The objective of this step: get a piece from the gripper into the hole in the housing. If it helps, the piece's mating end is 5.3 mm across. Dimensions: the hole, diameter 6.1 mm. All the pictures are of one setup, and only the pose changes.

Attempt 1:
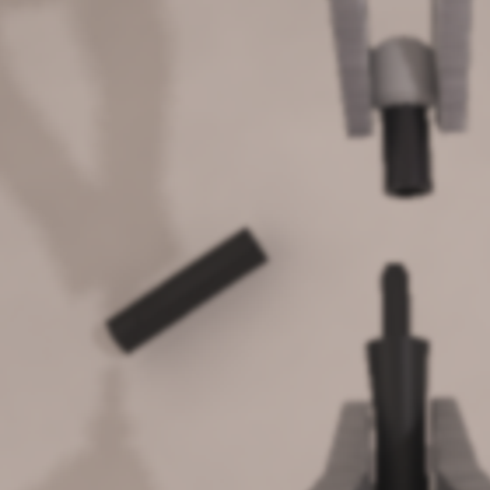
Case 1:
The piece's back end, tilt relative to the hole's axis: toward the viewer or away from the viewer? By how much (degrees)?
toward, 7°

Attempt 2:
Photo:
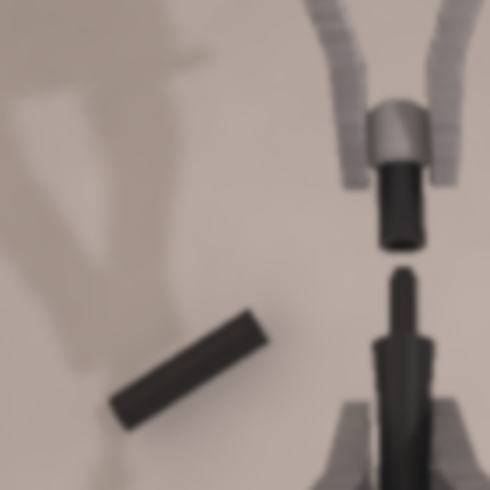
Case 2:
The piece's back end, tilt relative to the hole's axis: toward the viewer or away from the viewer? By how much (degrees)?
toward, 6°
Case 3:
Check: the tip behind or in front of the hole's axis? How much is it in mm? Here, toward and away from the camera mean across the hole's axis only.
in front, 2.7 mm

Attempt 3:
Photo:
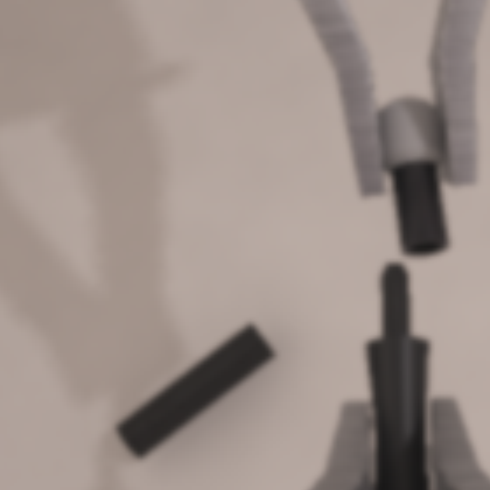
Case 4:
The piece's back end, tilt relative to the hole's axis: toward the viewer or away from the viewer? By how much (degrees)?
toward, 1°
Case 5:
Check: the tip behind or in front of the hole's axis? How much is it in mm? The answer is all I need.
in front, 1.7 mm

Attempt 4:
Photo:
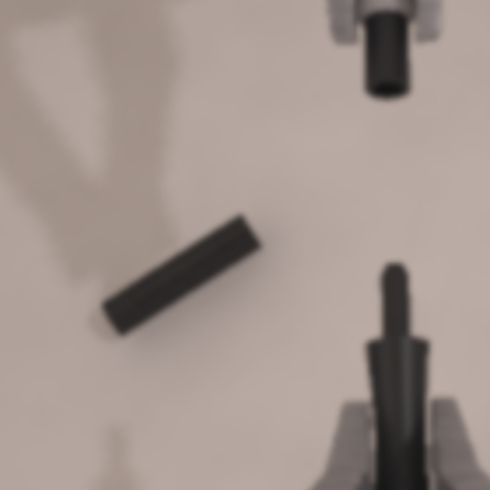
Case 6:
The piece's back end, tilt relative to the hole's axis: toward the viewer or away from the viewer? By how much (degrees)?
0°
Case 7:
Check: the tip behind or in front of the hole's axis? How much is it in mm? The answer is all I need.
0.0 mm

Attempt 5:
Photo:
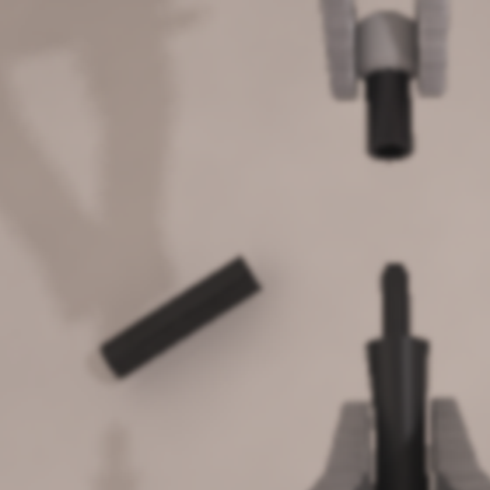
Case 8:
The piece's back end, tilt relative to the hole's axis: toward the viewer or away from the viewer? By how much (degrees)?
0°
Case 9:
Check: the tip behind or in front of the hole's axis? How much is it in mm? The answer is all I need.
behind, 0.4 mm

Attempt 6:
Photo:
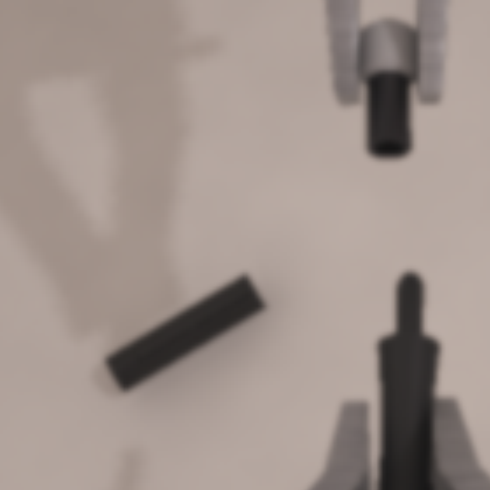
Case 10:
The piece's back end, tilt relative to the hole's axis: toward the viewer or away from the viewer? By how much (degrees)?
toward, 8°
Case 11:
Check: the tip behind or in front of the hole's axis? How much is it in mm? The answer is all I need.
behind, 1.4 mm

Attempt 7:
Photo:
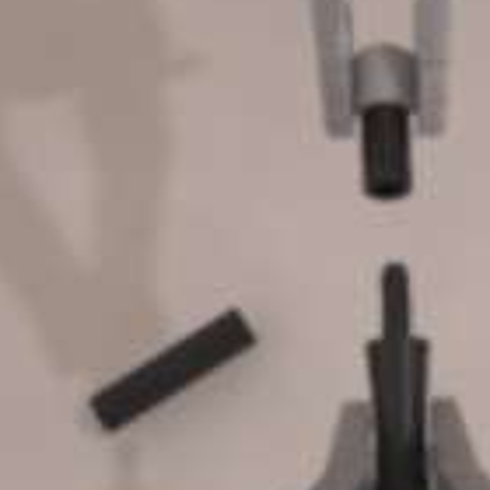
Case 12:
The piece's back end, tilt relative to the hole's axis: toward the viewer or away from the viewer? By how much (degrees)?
away, 4°
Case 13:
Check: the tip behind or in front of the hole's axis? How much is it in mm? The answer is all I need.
behind, 7.3 mm

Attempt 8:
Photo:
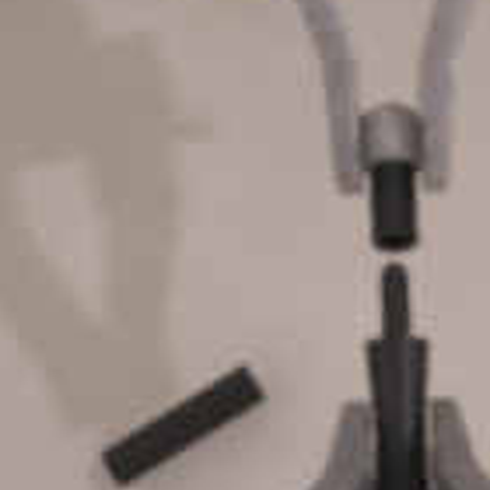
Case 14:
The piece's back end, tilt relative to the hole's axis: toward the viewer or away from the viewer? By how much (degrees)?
away, 7°
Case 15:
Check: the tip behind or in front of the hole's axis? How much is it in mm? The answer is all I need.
in front, 3.5 mm
